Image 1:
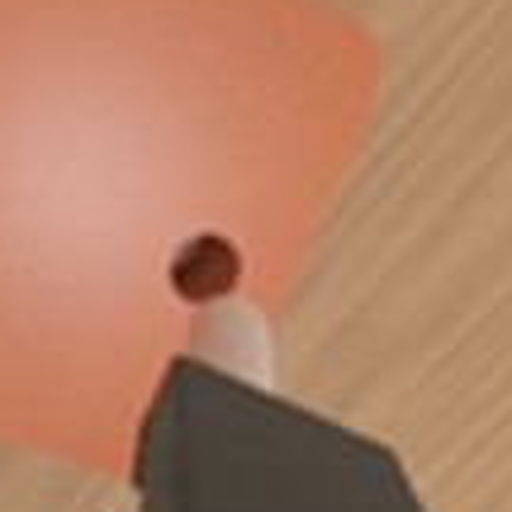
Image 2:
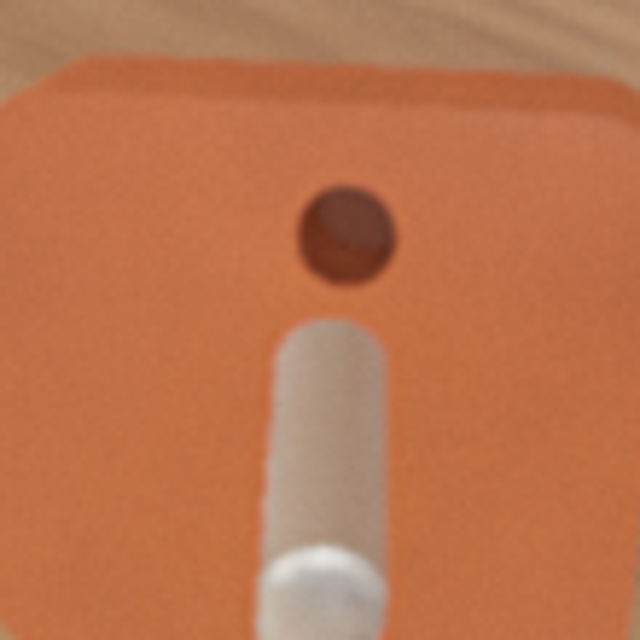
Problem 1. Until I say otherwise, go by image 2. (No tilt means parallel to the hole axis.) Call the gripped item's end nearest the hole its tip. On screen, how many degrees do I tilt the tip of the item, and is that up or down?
17°, down

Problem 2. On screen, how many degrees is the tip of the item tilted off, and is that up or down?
17°, up

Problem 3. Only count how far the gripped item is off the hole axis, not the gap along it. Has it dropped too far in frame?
Yes

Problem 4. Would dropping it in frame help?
No

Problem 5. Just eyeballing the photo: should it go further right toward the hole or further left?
It should go further left.

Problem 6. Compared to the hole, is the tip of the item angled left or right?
Left.
